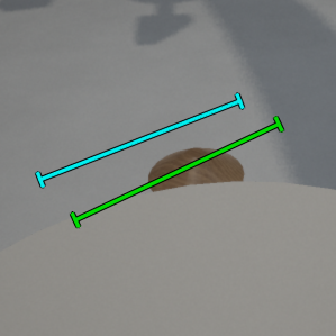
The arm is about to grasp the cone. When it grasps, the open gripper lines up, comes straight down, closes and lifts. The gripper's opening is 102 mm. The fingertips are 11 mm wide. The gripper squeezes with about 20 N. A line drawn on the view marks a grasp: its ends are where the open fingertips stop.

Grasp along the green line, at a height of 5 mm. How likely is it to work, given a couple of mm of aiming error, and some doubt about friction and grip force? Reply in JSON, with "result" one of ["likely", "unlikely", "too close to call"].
{"result": "unlikely"}
